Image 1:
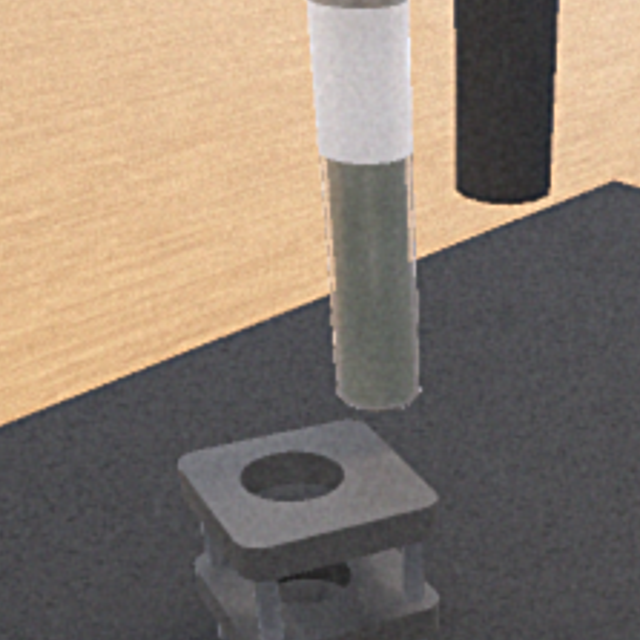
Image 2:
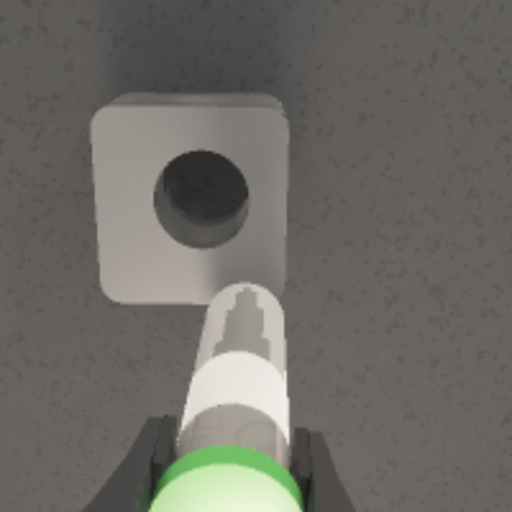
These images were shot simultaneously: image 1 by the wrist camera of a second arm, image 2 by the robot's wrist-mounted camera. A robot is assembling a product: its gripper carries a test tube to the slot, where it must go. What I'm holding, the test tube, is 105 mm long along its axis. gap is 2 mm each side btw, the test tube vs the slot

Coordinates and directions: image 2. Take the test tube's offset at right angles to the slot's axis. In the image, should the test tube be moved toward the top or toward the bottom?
Top

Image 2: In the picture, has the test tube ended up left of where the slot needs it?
No
